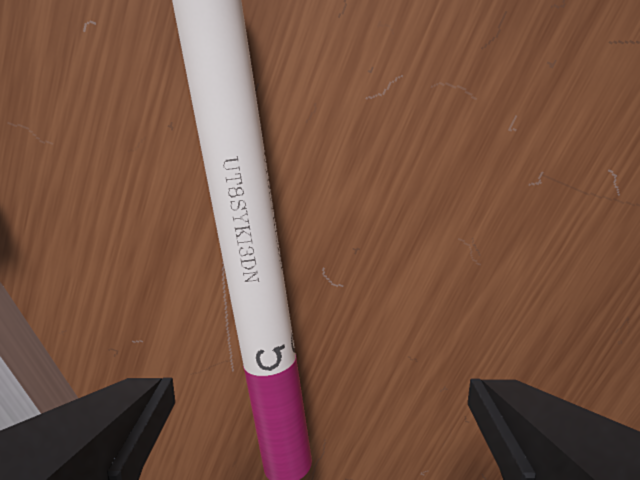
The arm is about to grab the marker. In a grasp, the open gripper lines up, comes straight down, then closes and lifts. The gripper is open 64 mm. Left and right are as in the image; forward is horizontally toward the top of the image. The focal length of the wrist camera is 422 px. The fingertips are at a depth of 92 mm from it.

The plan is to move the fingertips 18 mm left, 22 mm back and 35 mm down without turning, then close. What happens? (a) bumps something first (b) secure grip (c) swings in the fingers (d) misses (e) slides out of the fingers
b
